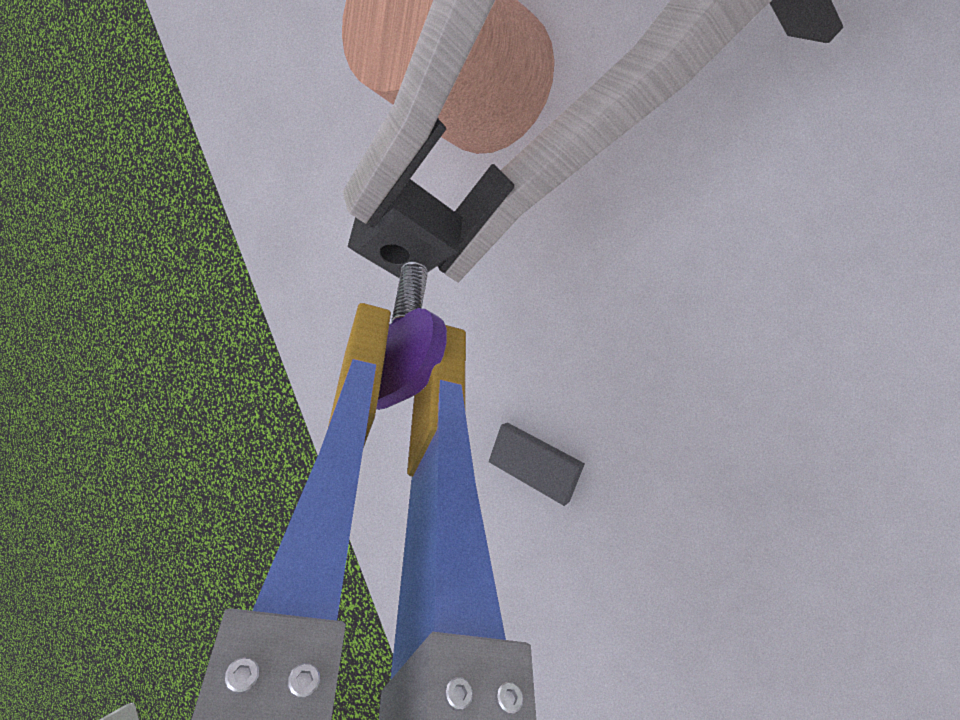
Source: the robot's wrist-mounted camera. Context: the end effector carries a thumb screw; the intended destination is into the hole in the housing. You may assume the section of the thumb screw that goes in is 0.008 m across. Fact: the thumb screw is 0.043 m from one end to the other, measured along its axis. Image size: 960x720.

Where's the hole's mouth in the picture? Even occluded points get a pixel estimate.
[394, 254]

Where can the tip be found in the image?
[414, 269]

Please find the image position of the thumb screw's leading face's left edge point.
[402, 266]

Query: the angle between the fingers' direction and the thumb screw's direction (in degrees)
16.0

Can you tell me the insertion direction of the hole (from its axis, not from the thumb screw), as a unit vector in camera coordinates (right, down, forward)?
[0.08, -0.86, 0.50]

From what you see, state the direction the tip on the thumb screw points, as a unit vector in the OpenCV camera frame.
[0.08, -0.86, 0.50]

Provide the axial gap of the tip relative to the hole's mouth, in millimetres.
3.9

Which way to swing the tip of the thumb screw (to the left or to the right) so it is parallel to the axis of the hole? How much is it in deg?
0.0°

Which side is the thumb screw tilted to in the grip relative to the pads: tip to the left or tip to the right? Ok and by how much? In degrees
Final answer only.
0.0°

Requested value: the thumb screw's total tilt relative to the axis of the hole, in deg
0.0
